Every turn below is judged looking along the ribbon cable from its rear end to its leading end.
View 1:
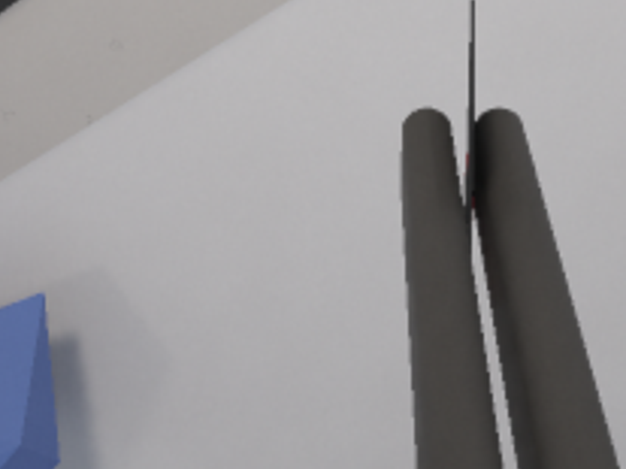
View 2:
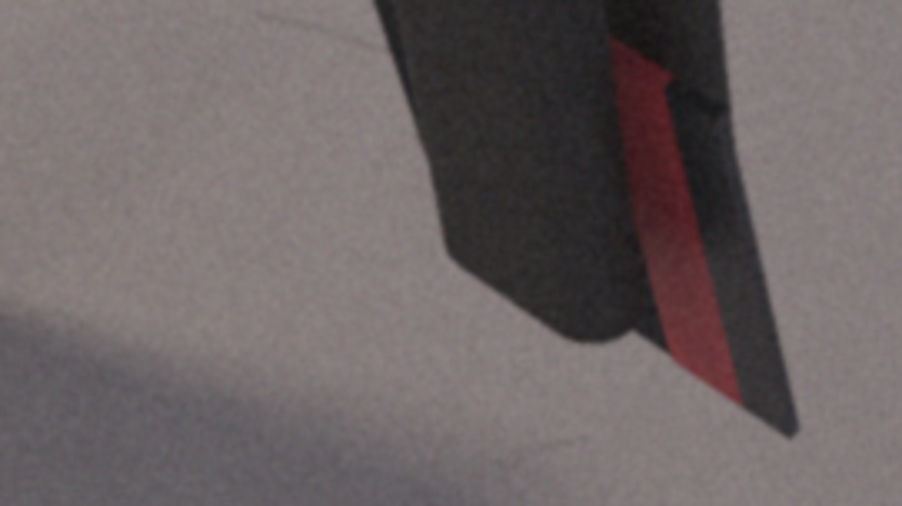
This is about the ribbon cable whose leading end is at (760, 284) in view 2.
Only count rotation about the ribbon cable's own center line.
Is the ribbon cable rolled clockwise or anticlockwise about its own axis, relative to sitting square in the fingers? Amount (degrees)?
5.6° clockwise
